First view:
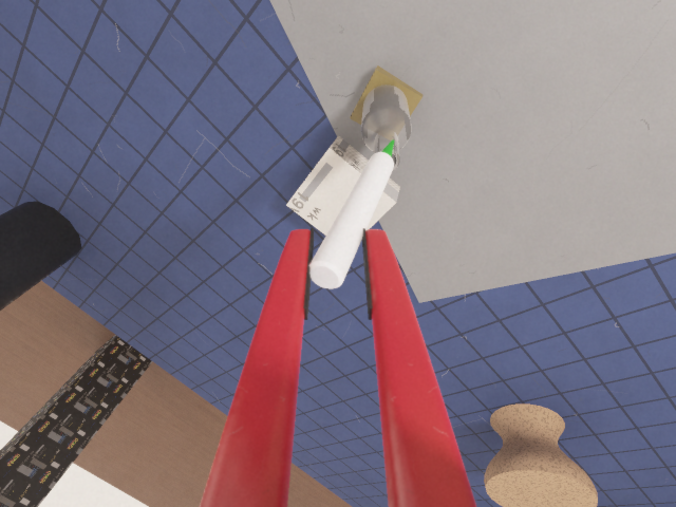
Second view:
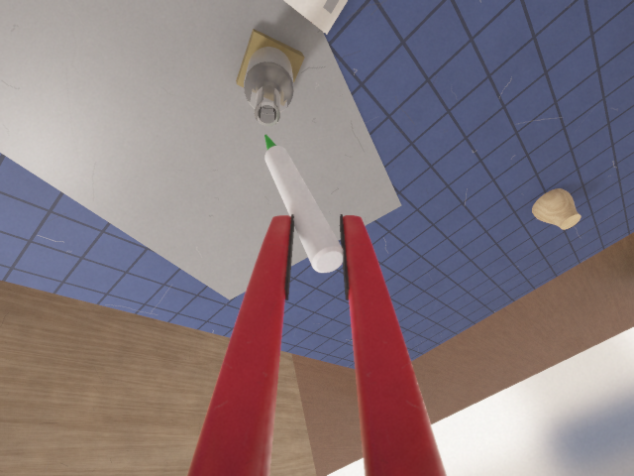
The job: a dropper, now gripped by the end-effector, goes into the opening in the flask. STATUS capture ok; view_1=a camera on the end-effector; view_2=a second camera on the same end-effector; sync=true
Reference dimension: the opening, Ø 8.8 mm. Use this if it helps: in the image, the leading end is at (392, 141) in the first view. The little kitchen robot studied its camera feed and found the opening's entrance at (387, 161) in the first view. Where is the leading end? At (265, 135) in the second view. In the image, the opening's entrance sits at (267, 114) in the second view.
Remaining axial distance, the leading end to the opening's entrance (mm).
0.3 mm
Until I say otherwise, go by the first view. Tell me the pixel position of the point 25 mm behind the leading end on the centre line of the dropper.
(380, 166)
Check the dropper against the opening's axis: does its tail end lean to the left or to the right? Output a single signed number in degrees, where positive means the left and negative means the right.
13.2
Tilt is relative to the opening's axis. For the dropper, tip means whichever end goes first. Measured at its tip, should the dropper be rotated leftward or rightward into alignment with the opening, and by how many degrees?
Leftward, 13.2°
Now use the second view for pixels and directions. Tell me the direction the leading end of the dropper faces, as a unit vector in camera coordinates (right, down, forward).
[-0.31, -0.62, 0.72]
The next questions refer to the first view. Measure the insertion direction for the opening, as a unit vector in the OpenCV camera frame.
[0.09, -0.65, 0.75]
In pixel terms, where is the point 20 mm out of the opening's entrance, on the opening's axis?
(387, 182)
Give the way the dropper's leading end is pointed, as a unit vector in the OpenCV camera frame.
[0.31, -0.63, 0.71]
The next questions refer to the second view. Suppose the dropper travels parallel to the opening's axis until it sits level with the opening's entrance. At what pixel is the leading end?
(265, 135)
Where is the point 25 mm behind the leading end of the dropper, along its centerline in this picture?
(277, 158)
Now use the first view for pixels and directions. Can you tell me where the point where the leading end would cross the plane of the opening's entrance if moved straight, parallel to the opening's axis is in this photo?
(392, 140)
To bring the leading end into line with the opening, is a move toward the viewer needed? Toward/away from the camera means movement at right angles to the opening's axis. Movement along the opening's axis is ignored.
No
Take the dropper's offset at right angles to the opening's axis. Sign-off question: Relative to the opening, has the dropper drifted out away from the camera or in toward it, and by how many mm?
In toward the camera, 9.8 mm
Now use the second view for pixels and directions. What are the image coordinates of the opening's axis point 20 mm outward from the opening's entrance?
(266, 132)
